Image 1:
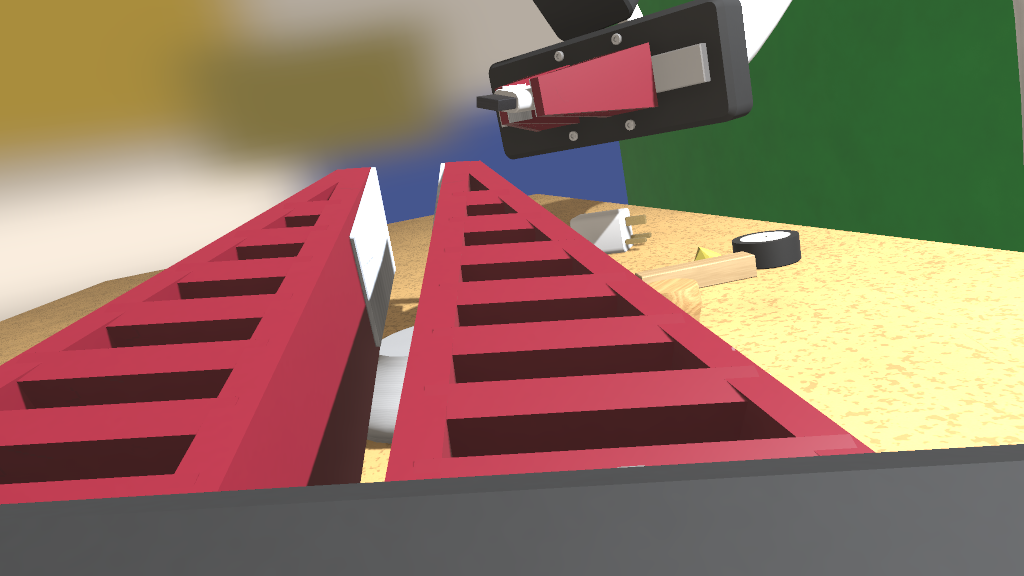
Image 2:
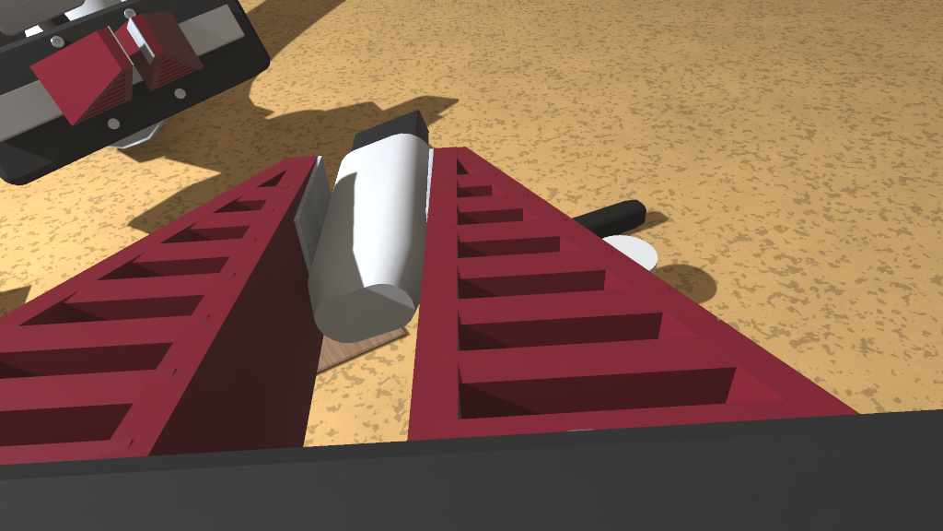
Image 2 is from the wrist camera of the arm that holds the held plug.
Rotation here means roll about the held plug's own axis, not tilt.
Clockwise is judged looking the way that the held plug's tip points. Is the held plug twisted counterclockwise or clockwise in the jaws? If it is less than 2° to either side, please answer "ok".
Counterclockwise
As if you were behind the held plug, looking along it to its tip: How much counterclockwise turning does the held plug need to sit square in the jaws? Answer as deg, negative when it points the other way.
-18.0
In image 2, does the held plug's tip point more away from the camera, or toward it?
Away
